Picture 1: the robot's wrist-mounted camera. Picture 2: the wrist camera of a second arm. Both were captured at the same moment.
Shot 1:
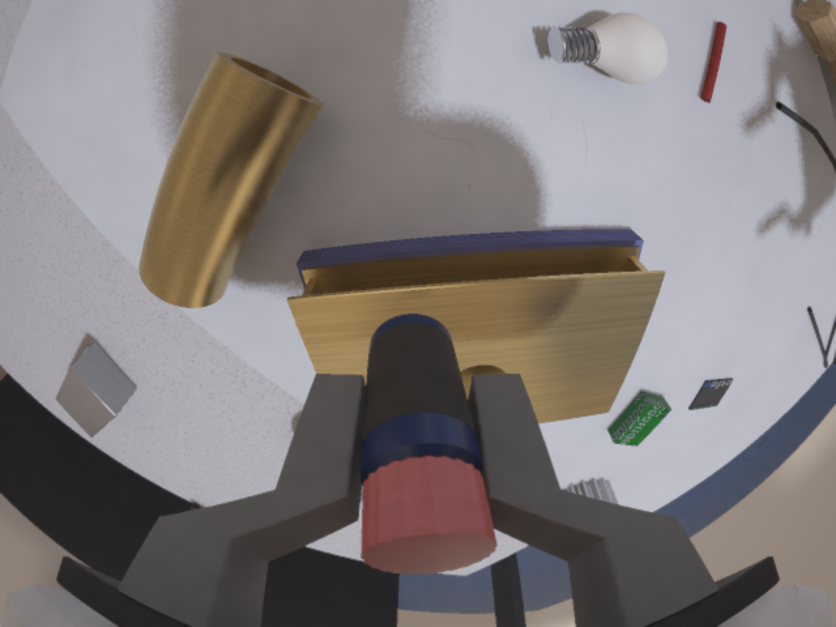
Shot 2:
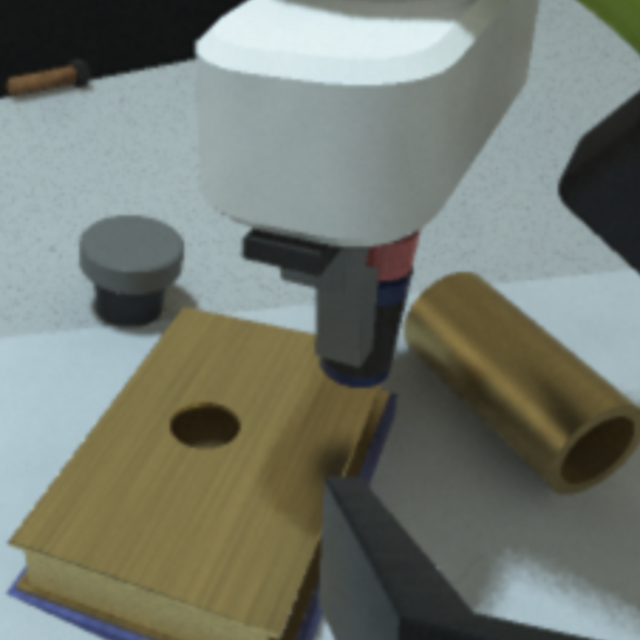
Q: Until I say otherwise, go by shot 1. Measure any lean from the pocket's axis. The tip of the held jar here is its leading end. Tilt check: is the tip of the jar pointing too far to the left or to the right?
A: left
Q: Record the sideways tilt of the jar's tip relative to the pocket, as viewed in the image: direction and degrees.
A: Left, 4.6°
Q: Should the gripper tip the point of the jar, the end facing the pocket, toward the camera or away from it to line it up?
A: Toward the camera
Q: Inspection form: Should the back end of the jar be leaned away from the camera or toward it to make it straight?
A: The back end should be leaned 6.3° away from the camera.
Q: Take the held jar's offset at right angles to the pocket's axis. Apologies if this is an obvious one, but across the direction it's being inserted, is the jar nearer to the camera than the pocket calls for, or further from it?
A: nearer
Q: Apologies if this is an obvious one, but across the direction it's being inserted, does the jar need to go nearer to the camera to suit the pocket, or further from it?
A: further
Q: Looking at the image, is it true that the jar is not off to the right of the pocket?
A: Yes
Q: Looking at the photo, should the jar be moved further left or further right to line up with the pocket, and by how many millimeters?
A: Further right, 19.1 mm
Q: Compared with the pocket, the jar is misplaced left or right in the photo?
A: Left
